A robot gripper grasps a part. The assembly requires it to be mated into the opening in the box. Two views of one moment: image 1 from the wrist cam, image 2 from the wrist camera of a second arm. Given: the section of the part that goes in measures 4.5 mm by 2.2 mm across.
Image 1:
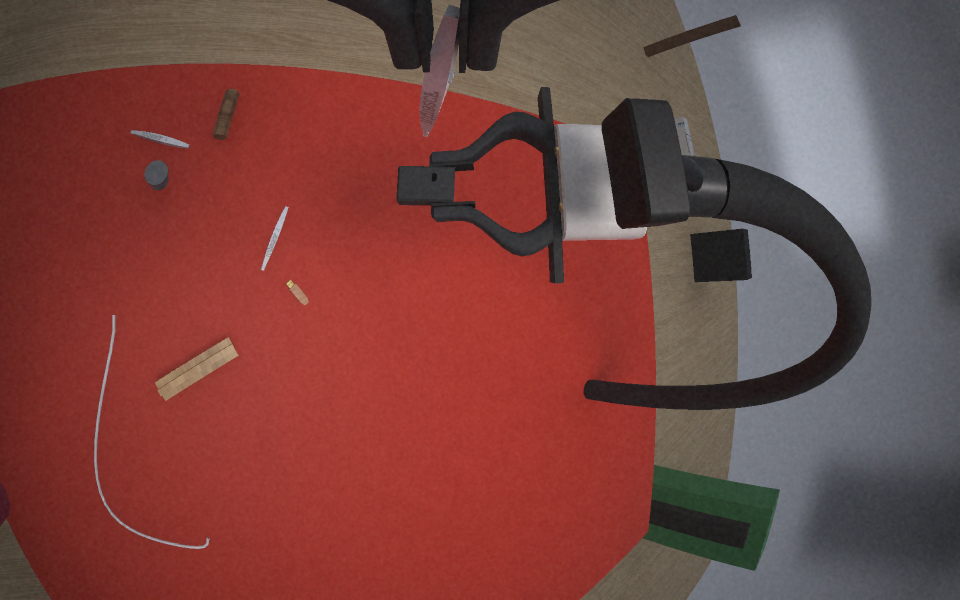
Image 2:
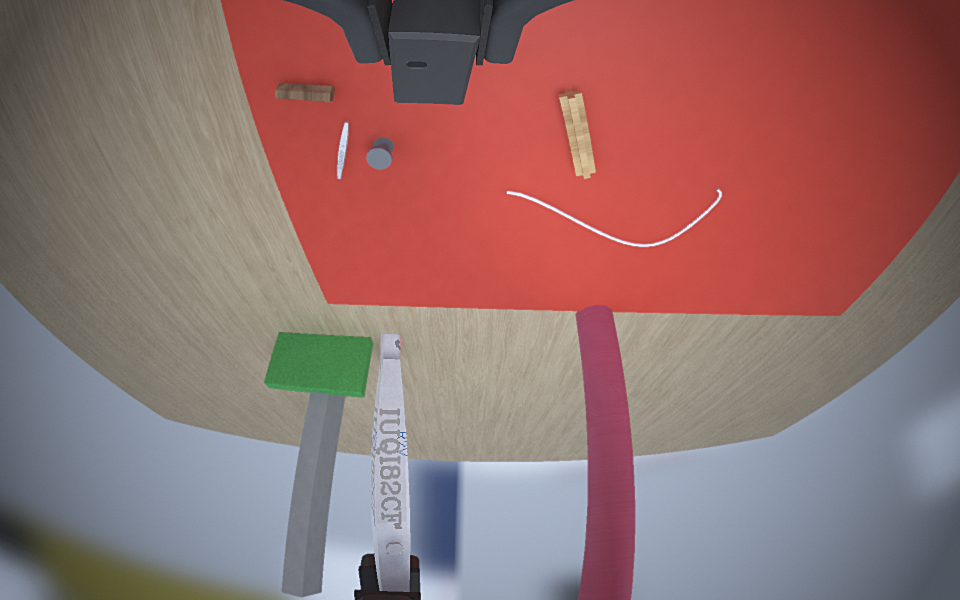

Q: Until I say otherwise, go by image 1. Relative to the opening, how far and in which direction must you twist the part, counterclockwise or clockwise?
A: Twist it 15° counterclockwise.

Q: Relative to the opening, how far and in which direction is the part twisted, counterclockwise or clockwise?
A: It's twisted 15° clockwise.

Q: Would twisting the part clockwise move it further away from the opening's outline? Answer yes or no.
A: Yes

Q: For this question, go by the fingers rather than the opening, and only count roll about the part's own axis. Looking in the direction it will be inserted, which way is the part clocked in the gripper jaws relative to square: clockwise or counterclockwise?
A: Clockwise

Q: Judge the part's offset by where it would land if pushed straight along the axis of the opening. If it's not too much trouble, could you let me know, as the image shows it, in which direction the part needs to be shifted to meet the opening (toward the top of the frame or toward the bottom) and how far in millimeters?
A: Toward the bottom of the frame, 3.4 mm

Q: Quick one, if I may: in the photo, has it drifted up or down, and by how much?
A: Up, 3.4 mm

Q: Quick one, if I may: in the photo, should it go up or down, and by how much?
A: Down, 3.4 mm

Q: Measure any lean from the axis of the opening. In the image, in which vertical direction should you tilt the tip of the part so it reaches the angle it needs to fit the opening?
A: Up

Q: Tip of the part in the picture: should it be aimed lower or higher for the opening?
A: higher

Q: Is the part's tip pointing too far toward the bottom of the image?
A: Yes

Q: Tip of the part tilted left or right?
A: Left

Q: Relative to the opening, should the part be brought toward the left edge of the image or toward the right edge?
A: It should be brought toward the right edge.
